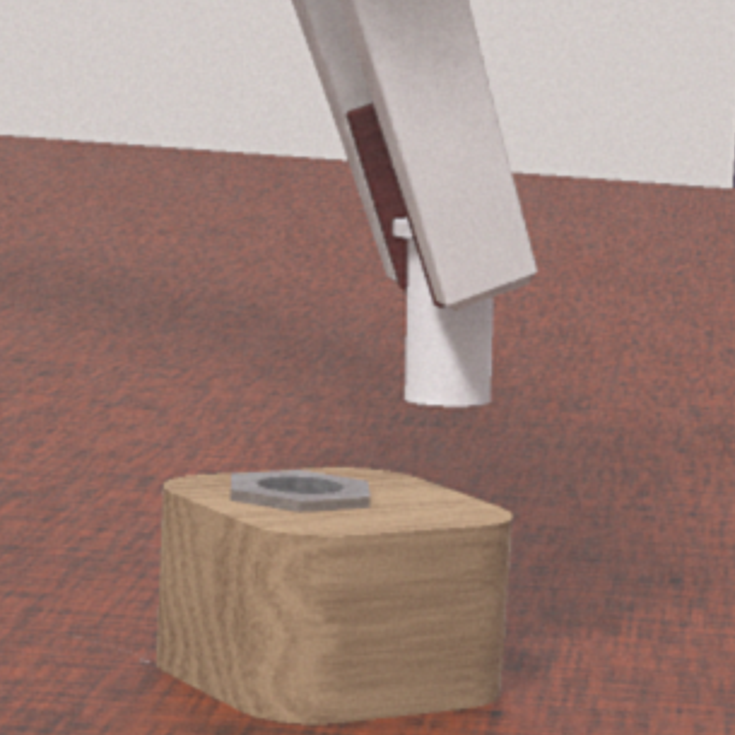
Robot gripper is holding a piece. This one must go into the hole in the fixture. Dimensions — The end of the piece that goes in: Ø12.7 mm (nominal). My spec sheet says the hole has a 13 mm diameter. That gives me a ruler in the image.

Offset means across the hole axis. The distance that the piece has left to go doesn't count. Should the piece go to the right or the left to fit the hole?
It should go to the left.

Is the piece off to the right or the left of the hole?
It's off to the right.

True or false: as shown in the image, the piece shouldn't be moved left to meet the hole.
False

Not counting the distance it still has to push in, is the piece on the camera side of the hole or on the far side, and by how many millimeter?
On the far side, 6.0 mm.

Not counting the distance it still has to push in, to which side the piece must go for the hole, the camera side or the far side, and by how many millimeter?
To the camera side, 6.0 mm.

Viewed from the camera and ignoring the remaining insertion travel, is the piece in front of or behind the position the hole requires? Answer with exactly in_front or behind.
behind
